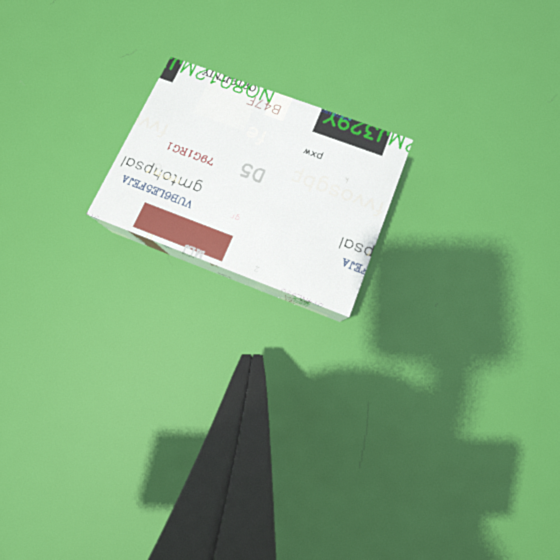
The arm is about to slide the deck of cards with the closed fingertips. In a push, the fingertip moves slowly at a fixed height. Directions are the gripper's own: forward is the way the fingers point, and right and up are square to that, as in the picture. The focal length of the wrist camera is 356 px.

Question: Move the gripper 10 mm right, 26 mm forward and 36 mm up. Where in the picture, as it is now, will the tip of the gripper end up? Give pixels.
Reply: (284, 240)

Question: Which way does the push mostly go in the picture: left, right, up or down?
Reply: up

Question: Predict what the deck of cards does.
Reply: It slides, and turns counterclockwise by about 15° (seen from above).
